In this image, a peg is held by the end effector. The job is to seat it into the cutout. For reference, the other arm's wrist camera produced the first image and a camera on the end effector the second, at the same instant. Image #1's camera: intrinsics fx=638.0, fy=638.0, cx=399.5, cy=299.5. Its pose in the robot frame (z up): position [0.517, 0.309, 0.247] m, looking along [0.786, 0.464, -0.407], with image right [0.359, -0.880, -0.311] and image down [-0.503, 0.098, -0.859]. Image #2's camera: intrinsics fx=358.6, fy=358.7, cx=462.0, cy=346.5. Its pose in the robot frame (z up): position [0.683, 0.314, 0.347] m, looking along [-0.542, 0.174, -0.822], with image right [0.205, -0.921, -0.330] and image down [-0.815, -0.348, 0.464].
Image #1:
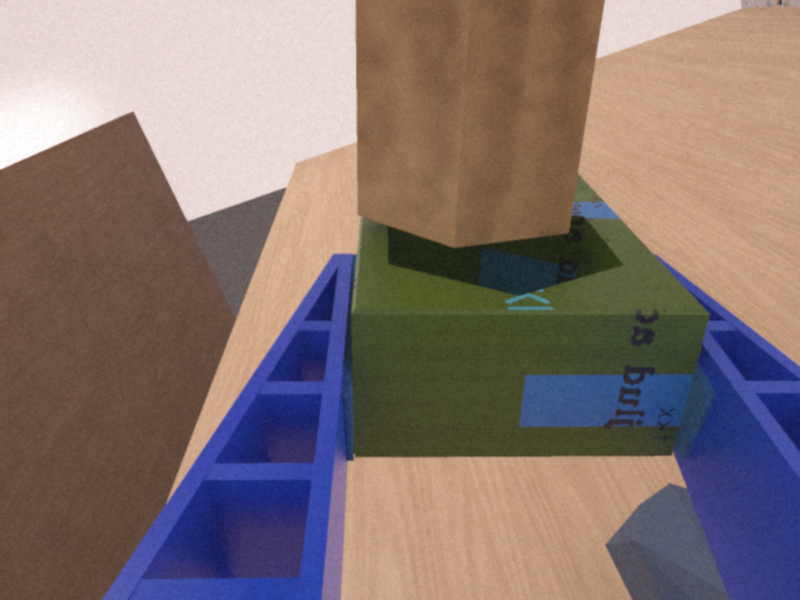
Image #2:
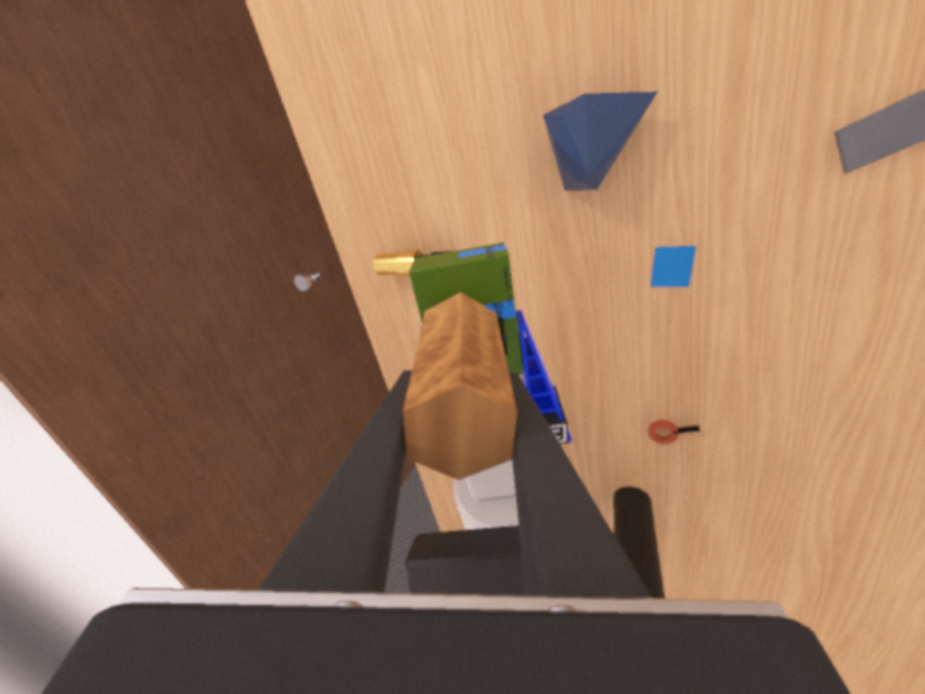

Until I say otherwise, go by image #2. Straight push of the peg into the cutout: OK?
No. Turn the peg 11.5 degrees counterclockwise, as seen from its rear end. Shift the peg 4.9 mm right and 7.1 mm away from the camera. Then guide it straight in.
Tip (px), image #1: (465, 203)
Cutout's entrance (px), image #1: (496, 238)
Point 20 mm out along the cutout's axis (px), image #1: (508, 94)
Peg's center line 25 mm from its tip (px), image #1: (478, 26)
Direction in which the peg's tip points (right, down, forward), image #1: [-0.02, 0.88, 0.47]
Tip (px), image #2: (460, 330)
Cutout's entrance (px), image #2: (471, 342)
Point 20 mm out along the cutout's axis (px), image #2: (472, 365)
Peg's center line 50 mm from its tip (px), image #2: (459, 401)
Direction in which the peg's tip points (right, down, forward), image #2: [0.00, -0.49, 0.87]
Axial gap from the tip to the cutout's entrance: 2.5 mm
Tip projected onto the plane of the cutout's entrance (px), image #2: (460, 327)
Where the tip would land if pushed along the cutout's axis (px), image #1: (464, 219)
